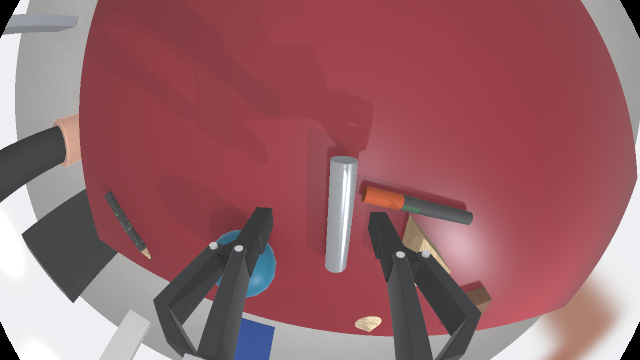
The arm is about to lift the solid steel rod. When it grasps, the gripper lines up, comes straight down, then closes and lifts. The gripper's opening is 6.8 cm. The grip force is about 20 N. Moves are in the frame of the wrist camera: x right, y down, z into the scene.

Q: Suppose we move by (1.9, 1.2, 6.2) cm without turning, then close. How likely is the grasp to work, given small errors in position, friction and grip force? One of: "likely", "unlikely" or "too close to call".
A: too close to call
